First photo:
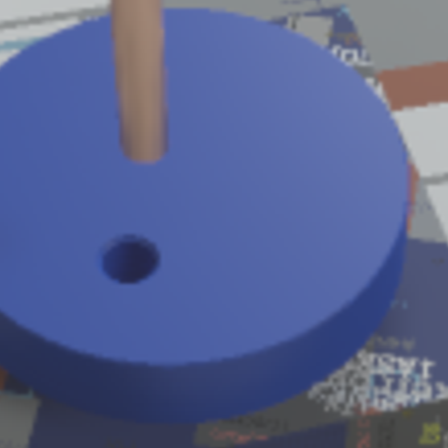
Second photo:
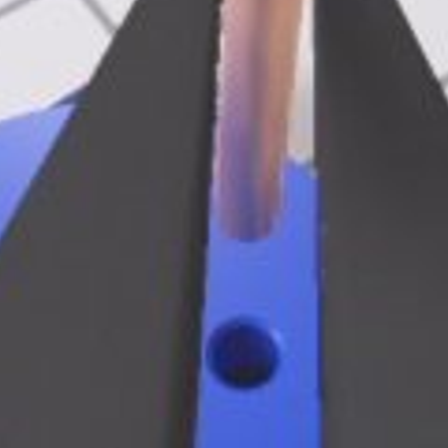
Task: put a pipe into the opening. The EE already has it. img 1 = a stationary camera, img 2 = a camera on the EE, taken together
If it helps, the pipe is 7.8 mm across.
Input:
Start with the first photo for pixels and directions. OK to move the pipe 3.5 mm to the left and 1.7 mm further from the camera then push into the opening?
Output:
Yes. It's already straight, so go ahead.
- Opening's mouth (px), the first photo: (128, 259)
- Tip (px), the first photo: (144, 144)
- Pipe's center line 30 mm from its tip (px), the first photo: (136, 15)
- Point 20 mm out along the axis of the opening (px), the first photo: (124, 181)
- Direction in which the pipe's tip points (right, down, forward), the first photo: [0.08, 0.64, 0.77]
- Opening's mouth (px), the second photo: (246, 353)
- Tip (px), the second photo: (246, 213)
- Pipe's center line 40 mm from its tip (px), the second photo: (262, 13)
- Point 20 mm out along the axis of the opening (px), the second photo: (246, 284)
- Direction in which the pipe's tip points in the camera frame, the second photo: [-0.05, 0.62, 0.78]
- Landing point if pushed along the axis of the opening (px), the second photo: (245, 325)
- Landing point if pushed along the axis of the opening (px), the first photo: (150, 266)
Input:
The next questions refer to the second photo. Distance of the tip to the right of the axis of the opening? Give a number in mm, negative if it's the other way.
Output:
0.0
